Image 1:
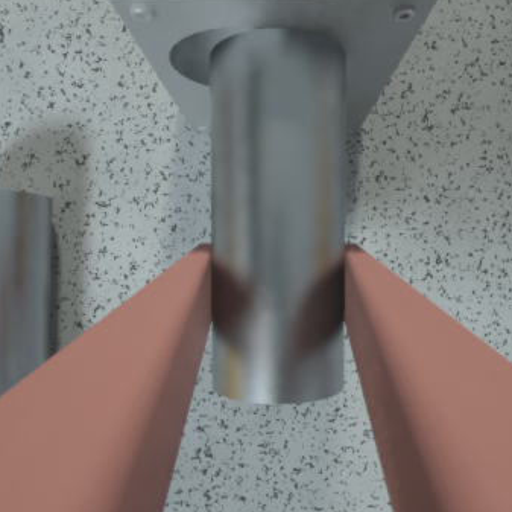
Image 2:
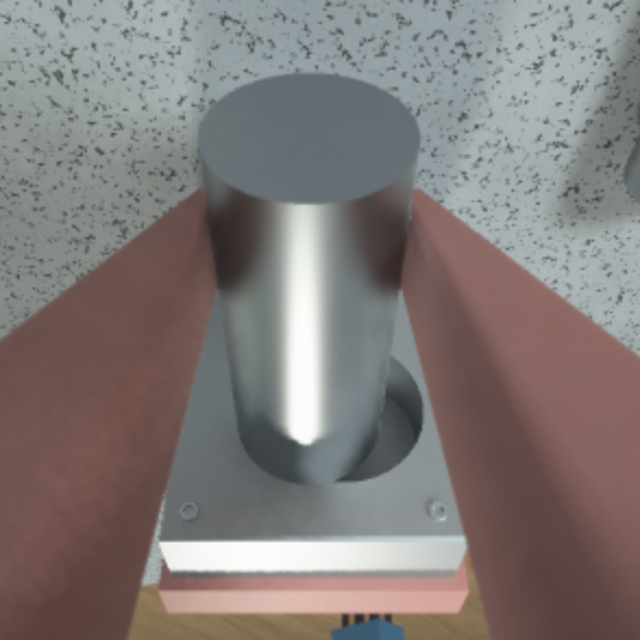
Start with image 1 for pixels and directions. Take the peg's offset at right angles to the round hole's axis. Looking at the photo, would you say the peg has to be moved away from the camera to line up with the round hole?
Yes
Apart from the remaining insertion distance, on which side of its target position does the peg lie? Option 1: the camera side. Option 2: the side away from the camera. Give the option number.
1
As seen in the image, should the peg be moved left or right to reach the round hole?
Left
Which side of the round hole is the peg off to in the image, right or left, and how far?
Right, 7.5 mm
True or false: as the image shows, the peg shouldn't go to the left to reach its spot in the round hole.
False
